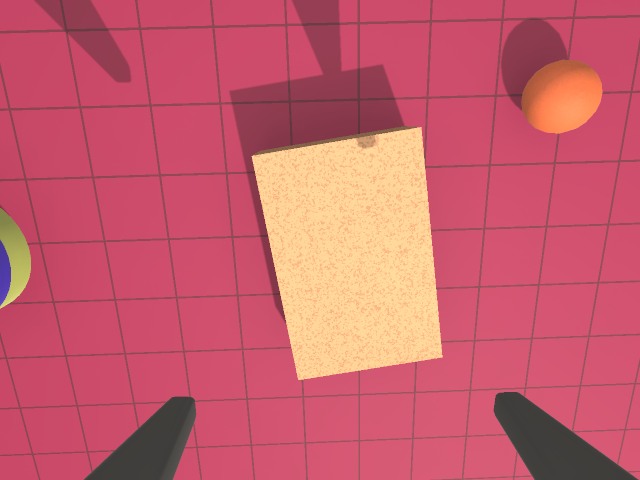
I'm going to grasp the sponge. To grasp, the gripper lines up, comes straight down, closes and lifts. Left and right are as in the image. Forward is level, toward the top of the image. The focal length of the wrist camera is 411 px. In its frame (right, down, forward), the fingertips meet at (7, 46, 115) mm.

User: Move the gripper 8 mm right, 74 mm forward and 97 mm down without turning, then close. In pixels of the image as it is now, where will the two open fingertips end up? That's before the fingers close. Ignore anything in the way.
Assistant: (256, 127) and (439, 127)

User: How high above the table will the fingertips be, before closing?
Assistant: 11 mm

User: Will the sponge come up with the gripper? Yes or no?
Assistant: No
